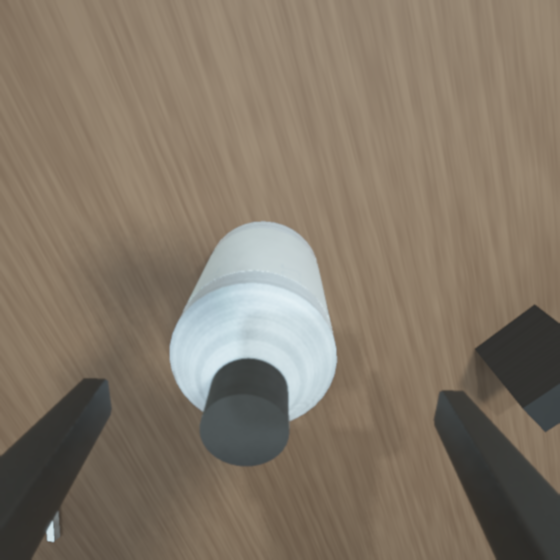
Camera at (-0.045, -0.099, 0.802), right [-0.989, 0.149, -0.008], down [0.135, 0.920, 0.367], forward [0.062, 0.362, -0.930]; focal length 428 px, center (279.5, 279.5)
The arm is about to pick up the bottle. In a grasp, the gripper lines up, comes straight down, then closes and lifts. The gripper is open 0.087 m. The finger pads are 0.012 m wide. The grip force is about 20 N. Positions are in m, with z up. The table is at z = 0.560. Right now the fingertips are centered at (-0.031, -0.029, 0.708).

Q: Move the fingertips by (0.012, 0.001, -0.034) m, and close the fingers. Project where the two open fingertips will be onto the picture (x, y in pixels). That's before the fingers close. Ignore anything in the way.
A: (113, 340) and (367, 348)

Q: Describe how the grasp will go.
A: It slips out as the fingers close.

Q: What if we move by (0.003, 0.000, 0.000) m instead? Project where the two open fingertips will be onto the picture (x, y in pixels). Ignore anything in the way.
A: (98, 395) and (424, 406)

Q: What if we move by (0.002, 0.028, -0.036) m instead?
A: (163, 397) and (399, 405)

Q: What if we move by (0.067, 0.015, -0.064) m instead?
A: (26, 349) and (229, 356)

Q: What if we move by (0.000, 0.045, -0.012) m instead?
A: (163, 485) and (426, 493)
